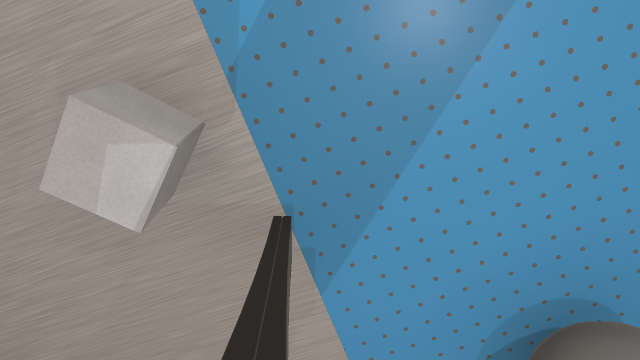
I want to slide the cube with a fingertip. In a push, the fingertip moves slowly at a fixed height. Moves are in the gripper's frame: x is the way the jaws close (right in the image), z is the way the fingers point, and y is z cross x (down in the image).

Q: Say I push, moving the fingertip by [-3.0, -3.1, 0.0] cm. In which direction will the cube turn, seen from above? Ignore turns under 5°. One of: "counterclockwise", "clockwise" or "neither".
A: counterclockwise

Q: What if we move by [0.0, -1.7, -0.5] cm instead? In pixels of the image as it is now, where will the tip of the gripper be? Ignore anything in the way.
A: [281, 191]
